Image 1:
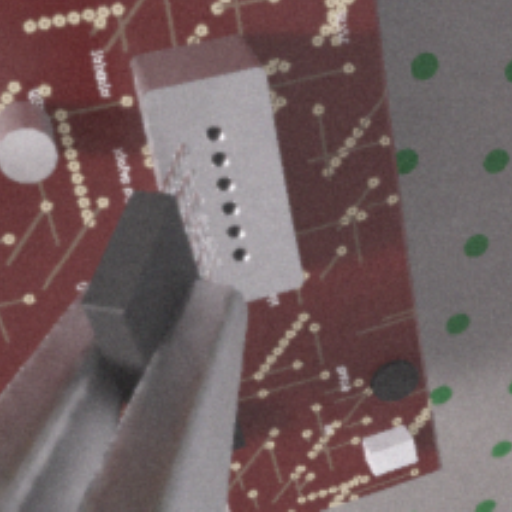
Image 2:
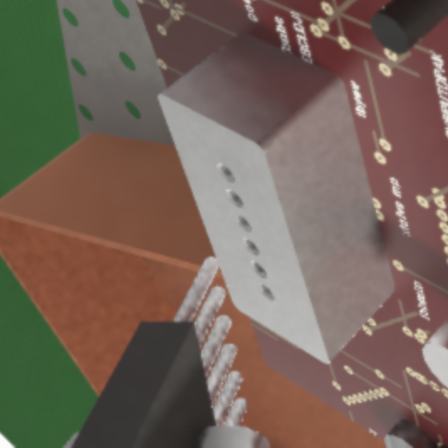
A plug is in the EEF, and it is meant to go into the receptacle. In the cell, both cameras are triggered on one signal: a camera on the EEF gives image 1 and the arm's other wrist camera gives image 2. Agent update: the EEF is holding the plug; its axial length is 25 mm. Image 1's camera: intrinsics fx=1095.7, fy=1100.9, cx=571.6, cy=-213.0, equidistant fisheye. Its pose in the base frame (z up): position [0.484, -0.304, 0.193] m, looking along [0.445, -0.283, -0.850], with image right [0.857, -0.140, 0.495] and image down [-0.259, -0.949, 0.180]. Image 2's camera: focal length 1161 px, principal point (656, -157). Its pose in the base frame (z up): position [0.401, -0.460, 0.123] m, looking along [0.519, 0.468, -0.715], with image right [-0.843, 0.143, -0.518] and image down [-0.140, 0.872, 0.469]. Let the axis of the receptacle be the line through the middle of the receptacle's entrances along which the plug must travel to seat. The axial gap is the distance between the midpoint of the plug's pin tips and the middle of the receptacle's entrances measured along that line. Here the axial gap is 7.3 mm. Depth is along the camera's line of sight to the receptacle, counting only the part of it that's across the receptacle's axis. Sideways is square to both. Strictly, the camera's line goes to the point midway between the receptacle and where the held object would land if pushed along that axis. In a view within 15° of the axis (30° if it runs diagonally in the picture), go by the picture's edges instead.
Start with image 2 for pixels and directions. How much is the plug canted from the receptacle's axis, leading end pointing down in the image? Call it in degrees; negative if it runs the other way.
-17
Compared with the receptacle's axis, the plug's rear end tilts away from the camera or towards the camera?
Towards
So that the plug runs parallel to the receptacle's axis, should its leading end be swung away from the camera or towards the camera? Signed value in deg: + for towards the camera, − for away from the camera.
28
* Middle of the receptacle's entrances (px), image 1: (227, 197)
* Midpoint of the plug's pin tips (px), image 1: (202, 207)
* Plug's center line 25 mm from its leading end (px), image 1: (134, 383)
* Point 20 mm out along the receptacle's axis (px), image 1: (273, 292)
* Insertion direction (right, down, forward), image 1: [-0.50, -0.18, 0.85]
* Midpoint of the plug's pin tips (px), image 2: (227, 335)
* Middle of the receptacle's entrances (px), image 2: (247, 235)
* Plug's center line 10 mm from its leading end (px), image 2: (186, 424)
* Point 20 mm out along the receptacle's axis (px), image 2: (69, 398)
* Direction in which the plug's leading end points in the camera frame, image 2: [0.01, -0.38, 0.92]
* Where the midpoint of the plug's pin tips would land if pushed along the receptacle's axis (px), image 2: (284, 278)
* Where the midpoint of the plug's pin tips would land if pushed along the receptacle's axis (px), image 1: (188, 176)
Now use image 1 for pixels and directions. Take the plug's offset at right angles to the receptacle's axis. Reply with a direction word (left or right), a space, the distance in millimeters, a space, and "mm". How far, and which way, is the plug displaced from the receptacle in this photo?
left 3.2 mm
